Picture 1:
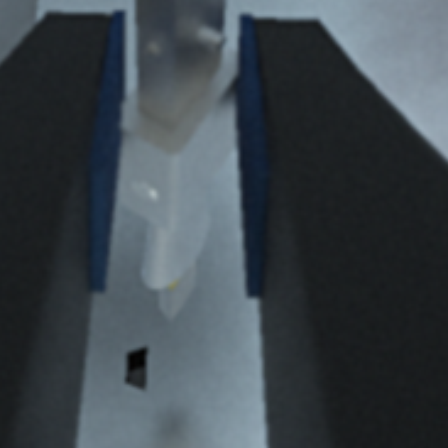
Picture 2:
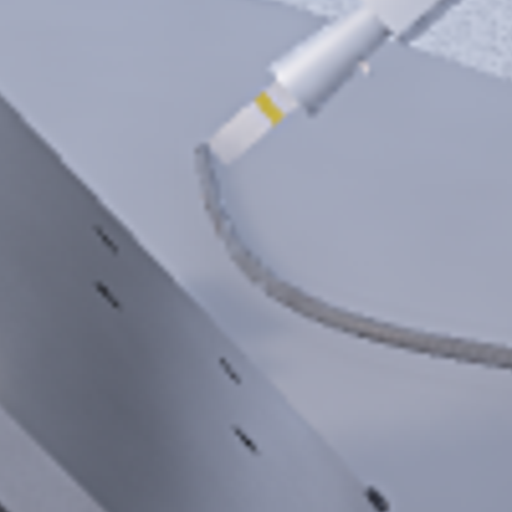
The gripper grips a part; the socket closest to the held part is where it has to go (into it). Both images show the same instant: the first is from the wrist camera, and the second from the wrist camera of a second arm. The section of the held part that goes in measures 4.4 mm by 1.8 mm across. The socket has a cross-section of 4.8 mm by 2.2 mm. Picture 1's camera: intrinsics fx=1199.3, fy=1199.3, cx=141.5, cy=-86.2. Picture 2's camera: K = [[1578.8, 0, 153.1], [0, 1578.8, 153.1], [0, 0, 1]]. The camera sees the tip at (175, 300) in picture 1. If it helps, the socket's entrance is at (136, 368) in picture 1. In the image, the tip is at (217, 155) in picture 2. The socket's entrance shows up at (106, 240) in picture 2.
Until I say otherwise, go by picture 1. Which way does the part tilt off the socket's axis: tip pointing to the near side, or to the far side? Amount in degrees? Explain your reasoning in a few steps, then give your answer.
If it were straight, the part would be seen about 22° from end-on
It's seen about 22° from end-on
Its back end leans 22 - 22 = 0°
Final answer: 0°
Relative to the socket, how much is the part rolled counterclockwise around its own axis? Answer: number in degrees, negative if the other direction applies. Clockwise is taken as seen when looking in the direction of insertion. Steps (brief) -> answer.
Across its tip, its midline runs from (167, 295) to (182, 305)
Matched to the socket, that would run from (165, 299) to (184, 300)
So it's rolled about 31° clockwise
Final answer: -31
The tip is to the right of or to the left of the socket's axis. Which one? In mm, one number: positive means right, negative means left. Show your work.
Tip at (175, 300), socket at (136, 368)
Gap along the axis ≈ 19.5 mm
Pushed straight in, it lands at (173, 369)
Its miss has a component of 37.0 px right
Scale that way ≈ 8.98 px/mm
Offset = 37.0 / 8.98 = 4.1 mm
Final answer: +4.1
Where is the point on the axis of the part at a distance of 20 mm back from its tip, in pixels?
(177, 210)
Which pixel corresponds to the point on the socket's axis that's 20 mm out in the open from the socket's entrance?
(133, 296)
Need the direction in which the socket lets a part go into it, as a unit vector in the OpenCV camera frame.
[0.01, 0.64, 0.77]
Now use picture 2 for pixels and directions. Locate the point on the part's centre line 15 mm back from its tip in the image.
(304, 80)
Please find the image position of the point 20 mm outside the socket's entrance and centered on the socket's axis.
(218, 144)
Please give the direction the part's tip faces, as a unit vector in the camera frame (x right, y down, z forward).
[-0.75, 0.65, 0.15]
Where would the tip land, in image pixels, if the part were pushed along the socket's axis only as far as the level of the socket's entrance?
(106, 249)
